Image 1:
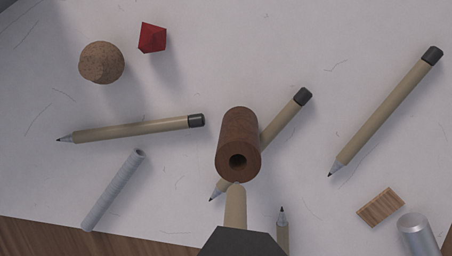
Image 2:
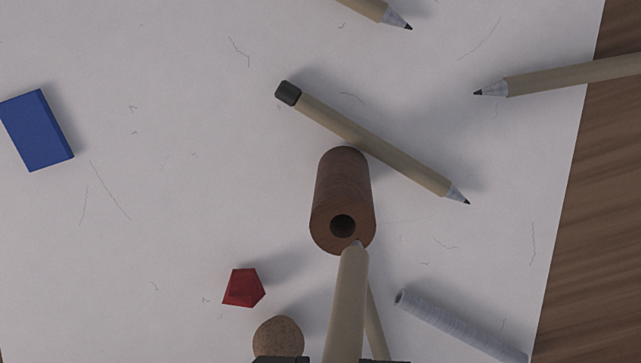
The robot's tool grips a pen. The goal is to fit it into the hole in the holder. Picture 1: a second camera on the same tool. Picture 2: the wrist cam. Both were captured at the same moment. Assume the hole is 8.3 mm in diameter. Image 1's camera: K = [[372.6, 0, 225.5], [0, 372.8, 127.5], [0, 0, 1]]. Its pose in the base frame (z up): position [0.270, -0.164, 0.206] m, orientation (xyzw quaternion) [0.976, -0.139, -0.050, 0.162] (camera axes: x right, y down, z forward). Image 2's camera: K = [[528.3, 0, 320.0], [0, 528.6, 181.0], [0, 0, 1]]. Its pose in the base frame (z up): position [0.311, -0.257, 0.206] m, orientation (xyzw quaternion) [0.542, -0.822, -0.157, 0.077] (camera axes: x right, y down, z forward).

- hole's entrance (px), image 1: [237, 162]
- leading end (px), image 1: [236, 181]
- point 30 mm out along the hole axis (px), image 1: [236, 196]
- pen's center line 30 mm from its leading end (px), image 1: [235, 215]
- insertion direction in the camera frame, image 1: [0.05, -0.33, 0.94]
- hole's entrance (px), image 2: [342, 226]
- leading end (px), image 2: [357, 238]
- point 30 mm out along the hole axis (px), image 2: [342, 274]
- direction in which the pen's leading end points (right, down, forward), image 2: [0.12, -0.34, 0.93]
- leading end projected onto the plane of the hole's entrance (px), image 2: [356, 225]
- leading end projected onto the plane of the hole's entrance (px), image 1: [237, 171]

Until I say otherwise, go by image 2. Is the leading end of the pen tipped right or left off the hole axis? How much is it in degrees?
right, 5°
